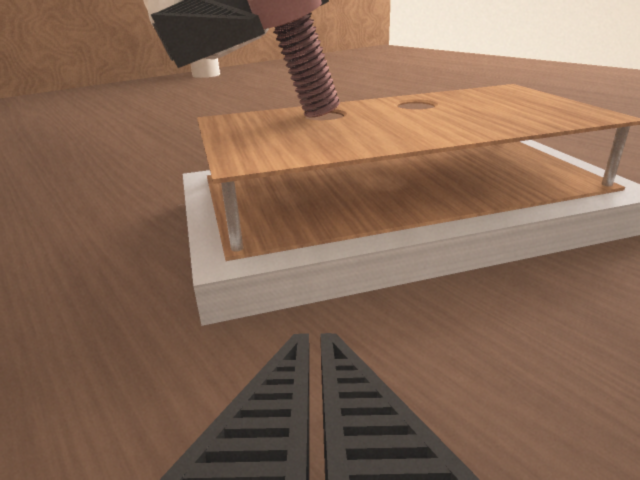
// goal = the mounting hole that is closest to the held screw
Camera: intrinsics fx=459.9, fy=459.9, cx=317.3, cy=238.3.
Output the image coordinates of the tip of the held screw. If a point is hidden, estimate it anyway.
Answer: (322, 108)

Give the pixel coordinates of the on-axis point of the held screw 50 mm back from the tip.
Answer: (286, 7)

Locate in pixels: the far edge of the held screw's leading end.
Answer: (321, 102)

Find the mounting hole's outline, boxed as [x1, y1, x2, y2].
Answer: [305, 109, 343, 119]

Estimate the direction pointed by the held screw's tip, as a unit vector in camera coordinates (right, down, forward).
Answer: [0.32, 0.76, 0.56]

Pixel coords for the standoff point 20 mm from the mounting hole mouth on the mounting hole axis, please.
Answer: (323, 73)

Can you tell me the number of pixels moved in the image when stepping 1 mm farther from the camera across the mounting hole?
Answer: 0.5

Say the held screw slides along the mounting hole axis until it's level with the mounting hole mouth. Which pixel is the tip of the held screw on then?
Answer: (322, 114)

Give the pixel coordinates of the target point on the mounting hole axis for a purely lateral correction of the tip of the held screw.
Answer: (324, 108)

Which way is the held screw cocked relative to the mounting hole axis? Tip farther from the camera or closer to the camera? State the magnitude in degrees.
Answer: Farther, 7°

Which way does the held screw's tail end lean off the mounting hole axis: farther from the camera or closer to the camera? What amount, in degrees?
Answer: Closer, 7°

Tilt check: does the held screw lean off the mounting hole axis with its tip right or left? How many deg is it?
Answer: Right, 17°

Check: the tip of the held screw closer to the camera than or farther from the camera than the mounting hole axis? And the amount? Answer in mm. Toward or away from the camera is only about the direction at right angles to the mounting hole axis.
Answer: Closer, 0.6 mm
